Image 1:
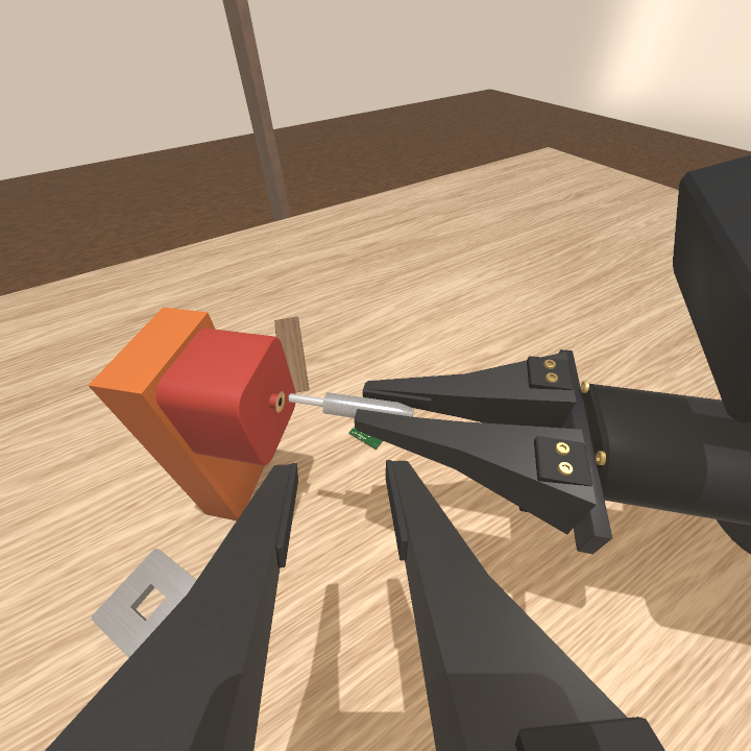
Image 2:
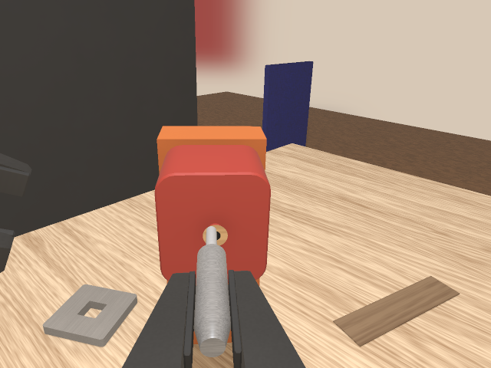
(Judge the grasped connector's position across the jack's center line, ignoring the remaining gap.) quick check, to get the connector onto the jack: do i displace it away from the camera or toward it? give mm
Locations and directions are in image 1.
away from the camera, 6 mm
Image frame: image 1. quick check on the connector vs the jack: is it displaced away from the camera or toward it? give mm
toward the camera, 6 mm
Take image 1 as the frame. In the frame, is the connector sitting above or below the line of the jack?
Above
